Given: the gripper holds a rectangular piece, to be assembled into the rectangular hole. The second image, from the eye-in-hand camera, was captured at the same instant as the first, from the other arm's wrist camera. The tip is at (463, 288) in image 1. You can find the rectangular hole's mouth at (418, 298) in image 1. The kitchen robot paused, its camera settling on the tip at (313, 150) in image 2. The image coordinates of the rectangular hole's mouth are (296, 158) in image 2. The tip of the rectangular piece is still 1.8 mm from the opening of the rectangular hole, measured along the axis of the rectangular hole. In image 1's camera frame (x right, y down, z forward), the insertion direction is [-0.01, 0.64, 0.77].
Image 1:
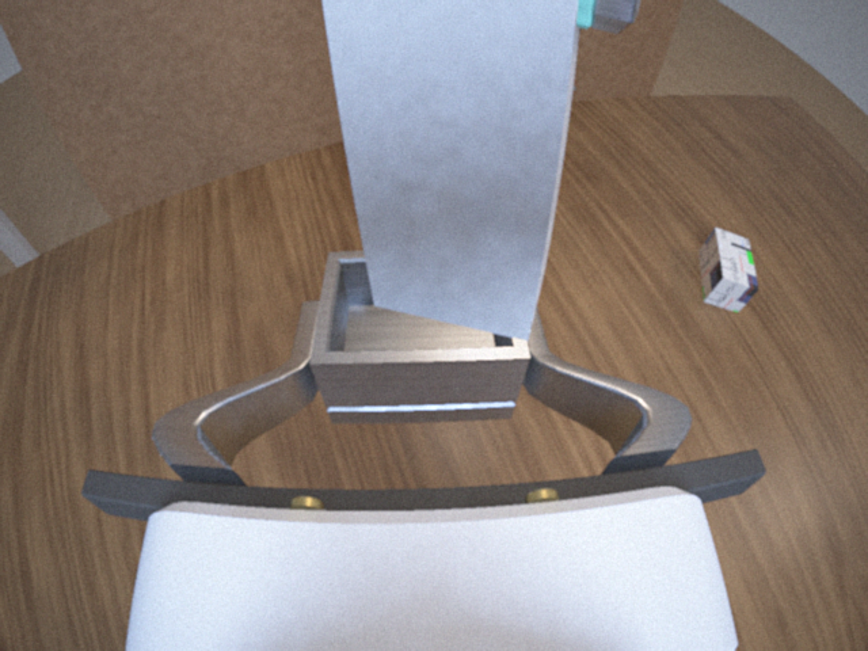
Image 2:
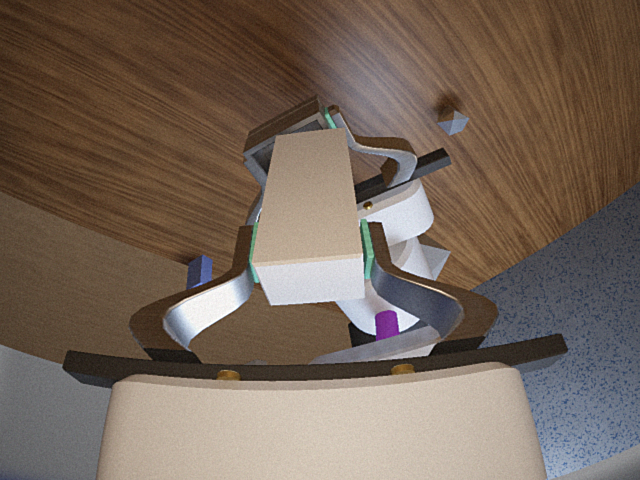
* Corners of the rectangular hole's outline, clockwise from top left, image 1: (340, 260), (493, 256), (511, 344), (327, 349)
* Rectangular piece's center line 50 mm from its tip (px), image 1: (464, 15)
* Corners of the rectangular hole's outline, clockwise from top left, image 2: (251, 155), (316, 120), (341, 162), (280, 192)
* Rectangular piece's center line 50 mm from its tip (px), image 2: (312, 231)
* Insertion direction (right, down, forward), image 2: [-0.05, -0.70, 0.71]
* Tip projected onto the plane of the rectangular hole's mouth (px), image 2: (313, 148)
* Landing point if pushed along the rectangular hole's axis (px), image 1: (463, 294)

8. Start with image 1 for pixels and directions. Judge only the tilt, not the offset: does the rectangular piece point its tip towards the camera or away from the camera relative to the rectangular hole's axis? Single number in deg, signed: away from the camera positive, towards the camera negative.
0

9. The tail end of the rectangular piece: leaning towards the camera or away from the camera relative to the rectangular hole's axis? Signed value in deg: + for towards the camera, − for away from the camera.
0

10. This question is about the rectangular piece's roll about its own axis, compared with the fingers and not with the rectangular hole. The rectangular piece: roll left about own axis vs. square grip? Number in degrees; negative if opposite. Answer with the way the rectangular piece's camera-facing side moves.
-7

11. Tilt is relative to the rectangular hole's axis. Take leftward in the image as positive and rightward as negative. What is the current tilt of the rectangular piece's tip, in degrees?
-3°

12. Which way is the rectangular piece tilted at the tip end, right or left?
Right

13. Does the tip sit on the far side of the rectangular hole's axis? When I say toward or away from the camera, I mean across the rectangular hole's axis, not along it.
Yes

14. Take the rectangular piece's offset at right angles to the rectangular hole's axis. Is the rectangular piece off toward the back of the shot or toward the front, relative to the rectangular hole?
Toward the back

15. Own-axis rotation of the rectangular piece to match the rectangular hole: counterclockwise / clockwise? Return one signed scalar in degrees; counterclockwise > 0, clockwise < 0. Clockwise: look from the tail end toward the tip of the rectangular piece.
21

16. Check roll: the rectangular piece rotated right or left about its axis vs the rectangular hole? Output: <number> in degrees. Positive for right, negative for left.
-21
